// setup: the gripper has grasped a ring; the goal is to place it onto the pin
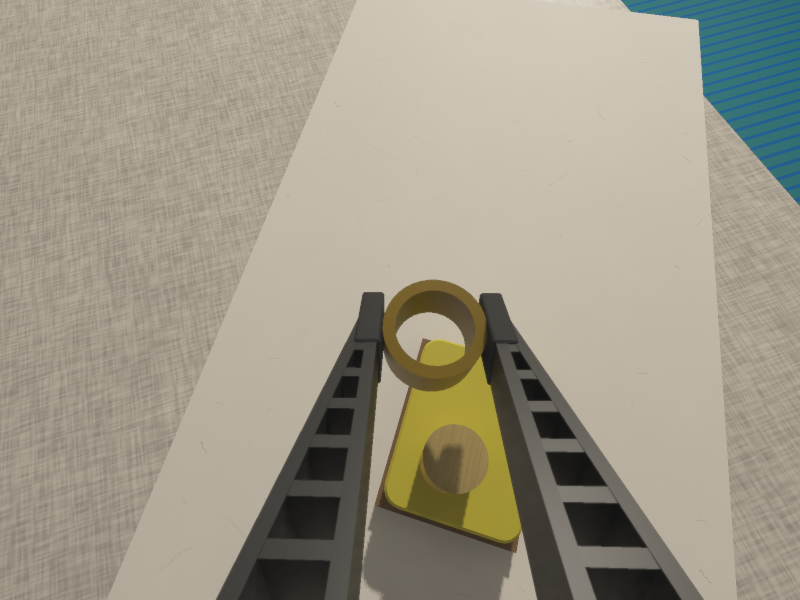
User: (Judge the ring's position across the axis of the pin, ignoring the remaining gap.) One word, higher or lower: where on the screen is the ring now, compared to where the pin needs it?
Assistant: higher
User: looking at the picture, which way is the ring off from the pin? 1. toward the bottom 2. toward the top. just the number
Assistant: 2
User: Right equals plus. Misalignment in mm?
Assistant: -8 mm
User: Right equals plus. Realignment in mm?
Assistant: 8 mm
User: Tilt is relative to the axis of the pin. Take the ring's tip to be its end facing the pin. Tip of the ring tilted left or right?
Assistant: Left
